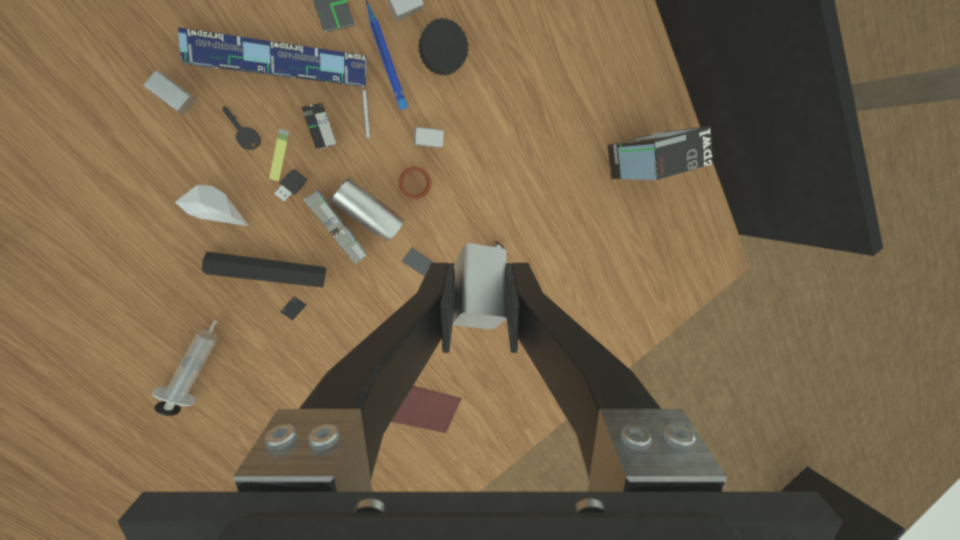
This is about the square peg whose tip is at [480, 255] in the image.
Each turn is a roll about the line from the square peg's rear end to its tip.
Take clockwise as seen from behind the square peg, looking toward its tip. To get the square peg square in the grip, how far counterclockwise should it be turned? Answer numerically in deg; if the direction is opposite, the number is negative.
15.9
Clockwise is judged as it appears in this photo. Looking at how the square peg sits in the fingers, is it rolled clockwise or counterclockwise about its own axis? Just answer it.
Clockwise
